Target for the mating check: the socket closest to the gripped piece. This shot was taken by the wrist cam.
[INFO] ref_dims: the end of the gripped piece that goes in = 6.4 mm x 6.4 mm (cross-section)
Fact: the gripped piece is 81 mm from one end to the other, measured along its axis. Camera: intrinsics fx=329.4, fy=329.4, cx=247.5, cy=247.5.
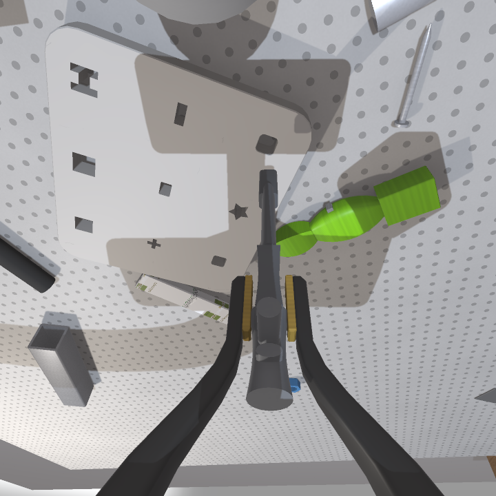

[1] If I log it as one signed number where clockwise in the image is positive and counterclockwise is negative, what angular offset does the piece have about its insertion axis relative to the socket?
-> -21.9°
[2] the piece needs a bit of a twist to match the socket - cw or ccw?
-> cw
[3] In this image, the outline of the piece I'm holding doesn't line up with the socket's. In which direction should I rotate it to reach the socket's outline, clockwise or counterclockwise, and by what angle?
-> Clockwise, 21.9°.
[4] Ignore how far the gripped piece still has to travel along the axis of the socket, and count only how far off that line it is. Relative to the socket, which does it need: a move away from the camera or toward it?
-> toward
